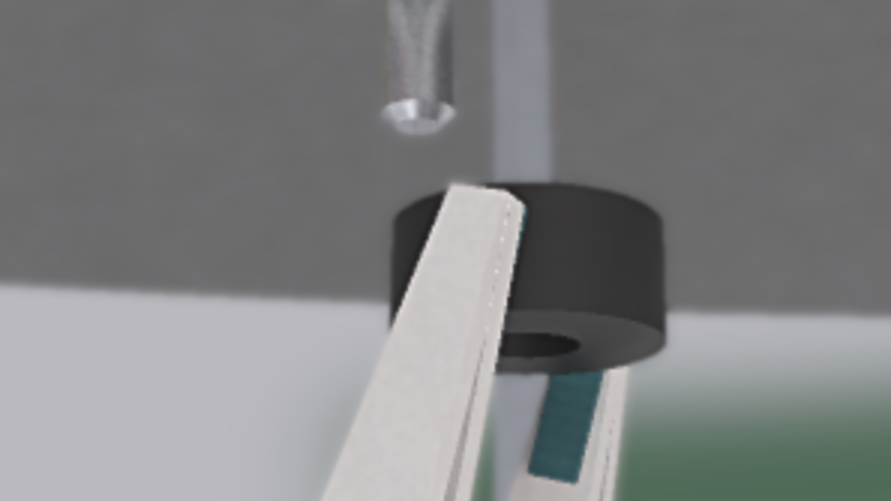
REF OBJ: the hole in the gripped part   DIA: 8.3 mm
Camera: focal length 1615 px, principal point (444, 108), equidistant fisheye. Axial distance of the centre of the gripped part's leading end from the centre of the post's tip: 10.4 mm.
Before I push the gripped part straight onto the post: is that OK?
Not yet. Move the gripped part 8.8 mm to the left and 4.7 mm away from the viewer. Then slide it straight on.
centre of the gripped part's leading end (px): (528, 225)
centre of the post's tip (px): (418, 126)
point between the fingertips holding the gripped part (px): (553, 245)
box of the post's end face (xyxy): [395, 118, 441, 135]
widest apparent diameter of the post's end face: 46 px
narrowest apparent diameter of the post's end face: 17 px
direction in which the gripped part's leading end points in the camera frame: [0.02, -0.93, 0.37]
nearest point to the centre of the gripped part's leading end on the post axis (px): (419, 244)
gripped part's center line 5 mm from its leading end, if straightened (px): (529, 286)
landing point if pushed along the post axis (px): (524, 103)
